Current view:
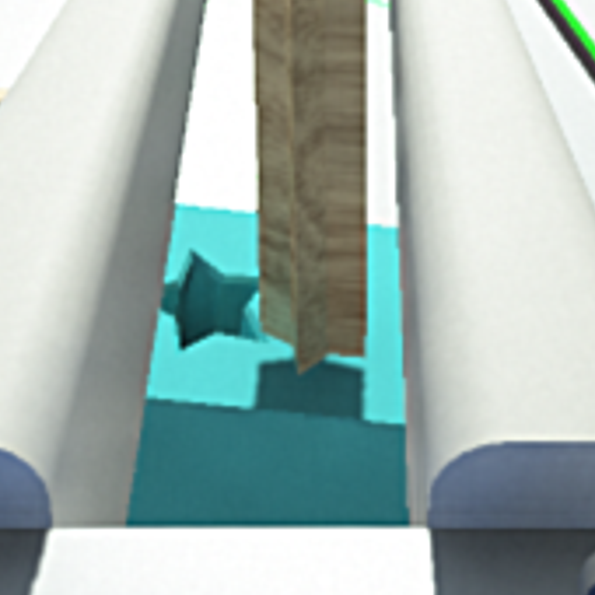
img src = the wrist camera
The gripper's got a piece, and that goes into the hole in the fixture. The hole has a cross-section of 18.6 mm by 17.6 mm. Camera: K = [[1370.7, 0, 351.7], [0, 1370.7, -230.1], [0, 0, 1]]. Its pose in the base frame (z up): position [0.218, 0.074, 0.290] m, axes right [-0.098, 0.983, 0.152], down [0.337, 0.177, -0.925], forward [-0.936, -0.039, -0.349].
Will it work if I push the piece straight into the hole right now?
No. Swing the piece's top 8.7 degrees to the right, pivoting on its bottom. Move the piece 16 mm to the left and 6 mm further from the camera. Then push it straight in.

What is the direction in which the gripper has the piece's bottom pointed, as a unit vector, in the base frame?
[-0.04, 0.15, -0.99]

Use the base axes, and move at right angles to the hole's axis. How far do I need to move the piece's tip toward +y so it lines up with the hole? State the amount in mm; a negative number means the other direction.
-17

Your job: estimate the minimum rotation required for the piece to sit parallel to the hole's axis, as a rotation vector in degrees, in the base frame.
[-9, -2, 0]

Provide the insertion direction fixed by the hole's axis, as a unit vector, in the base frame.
[0.00, 0.00, -1.00]
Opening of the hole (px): (207, 302)
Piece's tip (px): (318, 331)
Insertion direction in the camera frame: [-0.15, 0.92, 0.35]
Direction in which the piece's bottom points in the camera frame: [0.00, 0.93, 0.37]
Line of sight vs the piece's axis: 45.9 degrees
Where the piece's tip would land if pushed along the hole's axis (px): (315, 350)
